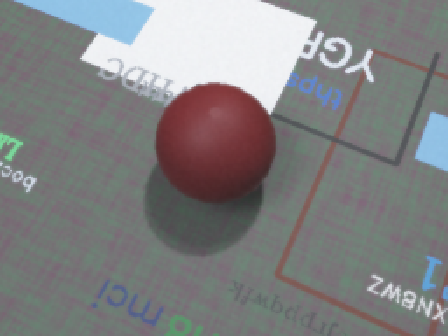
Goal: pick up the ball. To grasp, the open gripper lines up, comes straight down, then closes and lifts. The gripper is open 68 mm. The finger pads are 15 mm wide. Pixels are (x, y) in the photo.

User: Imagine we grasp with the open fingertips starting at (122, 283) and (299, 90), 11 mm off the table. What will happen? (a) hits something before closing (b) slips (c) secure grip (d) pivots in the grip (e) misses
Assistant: c
